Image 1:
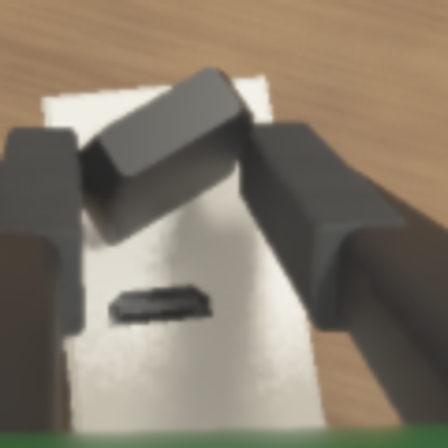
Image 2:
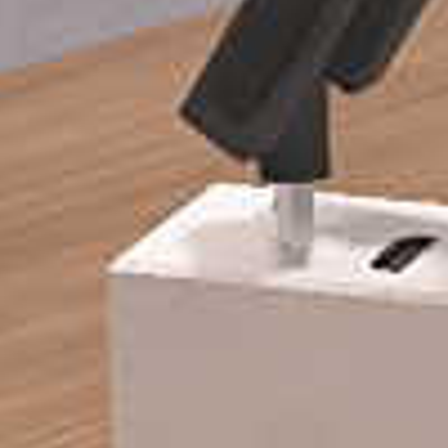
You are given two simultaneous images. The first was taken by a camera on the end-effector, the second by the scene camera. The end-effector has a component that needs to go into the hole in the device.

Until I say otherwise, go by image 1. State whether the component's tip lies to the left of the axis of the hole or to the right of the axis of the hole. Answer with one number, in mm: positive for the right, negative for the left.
-0.5

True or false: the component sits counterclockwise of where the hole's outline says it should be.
True.

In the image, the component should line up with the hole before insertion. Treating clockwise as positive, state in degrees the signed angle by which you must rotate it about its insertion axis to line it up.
+25°

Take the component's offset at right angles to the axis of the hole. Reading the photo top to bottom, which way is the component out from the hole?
Toward the top

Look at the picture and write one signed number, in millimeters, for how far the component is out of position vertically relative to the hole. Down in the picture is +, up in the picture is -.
-14.4 mm
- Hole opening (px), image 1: x=159, y=305
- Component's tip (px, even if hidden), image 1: x=154, y=202
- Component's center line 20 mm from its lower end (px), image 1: x=161, y=162
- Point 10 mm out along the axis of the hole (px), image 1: x=165, y=292
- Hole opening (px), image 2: x=401, y=253
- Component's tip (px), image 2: x=292, y=229
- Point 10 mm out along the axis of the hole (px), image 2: x=400, y=173
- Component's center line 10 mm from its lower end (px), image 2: x=289, y=150
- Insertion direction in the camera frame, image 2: [0.02, 0.93, 0.36]
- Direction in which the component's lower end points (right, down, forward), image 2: [0.03, 0.93, 0.38]
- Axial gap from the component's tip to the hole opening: 1.3 mm
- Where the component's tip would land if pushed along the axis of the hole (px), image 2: x=292, y=239
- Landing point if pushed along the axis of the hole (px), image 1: x=153, y=204

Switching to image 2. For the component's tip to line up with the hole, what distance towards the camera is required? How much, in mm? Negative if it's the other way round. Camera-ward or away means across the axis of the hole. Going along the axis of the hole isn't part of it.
6.0

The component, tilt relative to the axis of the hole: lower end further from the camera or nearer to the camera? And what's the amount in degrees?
1 degree further
